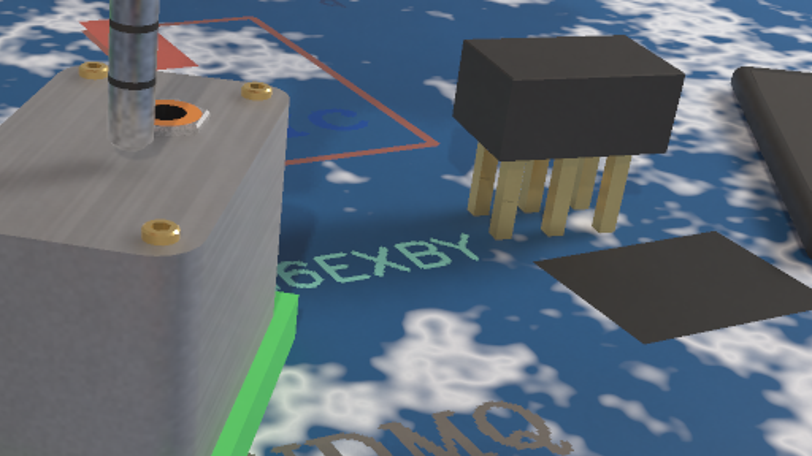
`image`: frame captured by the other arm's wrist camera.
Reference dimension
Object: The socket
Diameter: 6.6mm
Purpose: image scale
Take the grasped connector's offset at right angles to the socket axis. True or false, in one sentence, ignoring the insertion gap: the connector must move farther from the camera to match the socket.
True, it must move farther from the camera.
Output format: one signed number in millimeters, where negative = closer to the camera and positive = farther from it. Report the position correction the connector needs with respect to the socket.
15.7
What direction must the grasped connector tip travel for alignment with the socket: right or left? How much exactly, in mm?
Right, 4.9 mm
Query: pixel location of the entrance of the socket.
[164, 112]
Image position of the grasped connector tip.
[130, 144]
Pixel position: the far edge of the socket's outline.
[164, 104]
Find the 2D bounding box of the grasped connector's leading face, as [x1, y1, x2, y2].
[113, 137, 146, 151]
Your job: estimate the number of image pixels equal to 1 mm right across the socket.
6.8
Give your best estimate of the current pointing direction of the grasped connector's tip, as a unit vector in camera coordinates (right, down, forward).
[-0.07, 0.81, 0.58]
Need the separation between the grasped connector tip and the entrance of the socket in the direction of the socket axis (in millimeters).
1.1 mm
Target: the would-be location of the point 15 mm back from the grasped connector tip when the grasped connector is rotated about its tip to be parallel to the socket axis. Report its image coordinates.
[130, 35]
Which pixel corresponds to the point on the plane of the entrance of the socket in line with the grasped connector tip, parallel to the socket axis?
[130, 152]
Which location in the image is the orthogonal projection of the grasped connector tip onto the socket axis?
[164, 105]
